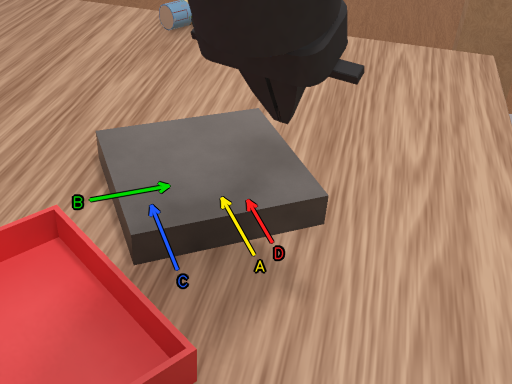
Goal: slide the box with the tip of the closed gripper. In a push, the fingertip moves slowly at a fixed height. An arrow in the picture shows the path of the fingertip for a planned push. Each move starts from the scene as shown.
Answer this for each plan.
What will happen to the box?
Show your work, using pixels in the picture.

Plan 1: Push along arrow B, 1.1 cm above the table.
Center of mass: (205, 175)
Path: (90, 199) to (168, 186)
Looking along the push, its line passes 0.1 cm right of the center of mass.
That leaves almost no lever to turn it.
Answer: It slides along with almost no turn.

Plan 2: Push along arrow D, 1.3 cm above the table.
Center of mass: (205, 175)
Path: (271, 241) to (248, 201)
Looking along the push, its line passes 2.2 cm right of the center of mass.
Pushing on the right turns it counterclockwise.
Answer: It slides, and turns counterclockwise by about 5° (seen from above).
